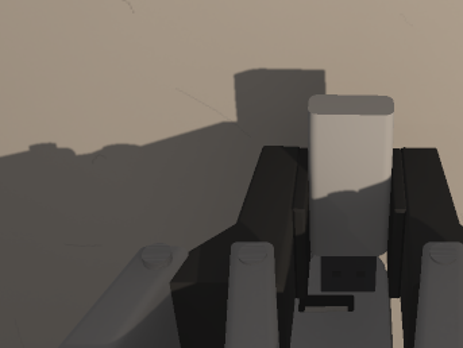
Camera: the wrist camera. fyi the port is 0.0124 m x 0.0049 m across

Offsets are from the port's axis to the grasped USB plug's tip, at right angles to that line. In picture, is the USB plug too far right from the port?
Yes
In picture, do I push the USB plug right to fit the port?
No
